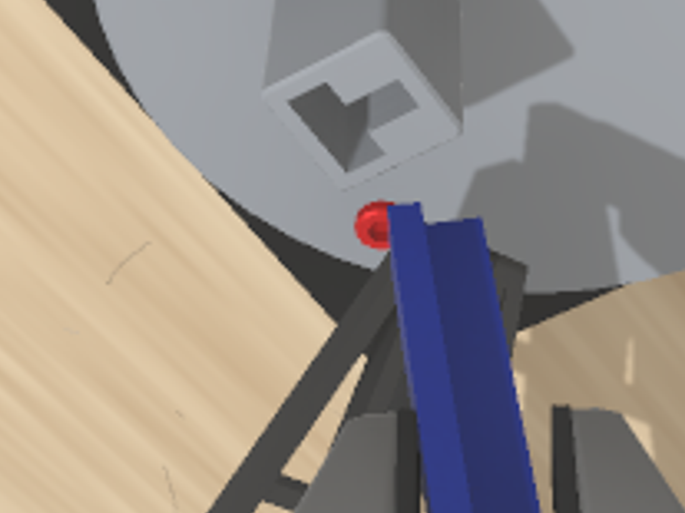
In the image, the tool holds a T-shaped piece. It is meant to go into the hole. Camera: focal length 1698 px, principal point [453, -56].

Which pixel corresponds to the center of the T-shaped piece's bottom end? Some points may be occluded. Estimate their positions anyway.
[435, 231]
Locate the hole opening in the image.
[362, 115]
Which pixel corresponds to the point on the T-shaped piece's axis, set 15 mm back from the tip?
[459, 369]
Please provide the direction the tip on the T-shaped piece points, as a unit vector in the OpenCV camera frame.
[-0.14, -0.64, 0.76]
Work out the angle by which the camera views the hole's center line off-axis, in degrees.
39°
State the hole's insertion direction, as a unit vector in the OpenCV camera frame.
[-0.01, -0.54, 0.84]
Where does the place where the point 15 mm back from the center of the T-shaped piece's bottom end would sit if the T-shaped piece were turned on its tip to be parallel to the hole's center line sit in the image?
[435, 356]
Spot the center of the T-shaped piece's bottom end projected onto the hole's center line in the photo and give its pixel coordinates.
[361, 135]
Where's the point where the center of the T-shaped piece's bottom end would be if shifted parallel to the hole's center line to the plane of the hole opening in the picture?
[435, 211]
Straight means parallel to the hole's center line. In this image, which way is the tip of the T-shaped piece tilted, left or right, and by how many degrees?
Left, 8 degrees
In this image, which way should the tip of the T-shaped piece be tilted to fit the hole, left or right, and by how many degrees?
Right, 8 degrees
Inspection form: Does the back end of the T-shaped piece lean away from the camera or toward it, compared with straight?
The back end leans 7° away from the camera.
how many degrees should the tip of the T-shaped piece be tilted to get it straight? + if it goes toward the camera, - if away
-7°
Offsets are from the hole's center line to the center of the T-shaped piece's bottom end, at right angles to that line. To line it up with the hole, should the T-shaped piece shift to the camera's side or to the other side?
the camera's side
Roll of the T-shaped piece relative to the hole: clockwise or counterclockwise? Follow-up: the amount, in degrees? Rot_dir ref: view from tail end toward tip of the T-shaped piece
clockwise, 30°
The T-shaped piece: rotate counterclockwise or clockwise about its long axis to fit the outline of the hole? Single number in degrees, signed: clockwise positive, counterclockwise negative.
-30
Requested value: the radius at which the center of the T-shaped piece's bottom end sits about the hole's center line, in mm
12.8 mm
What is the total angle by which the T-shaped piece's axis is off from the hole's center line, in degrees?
10°
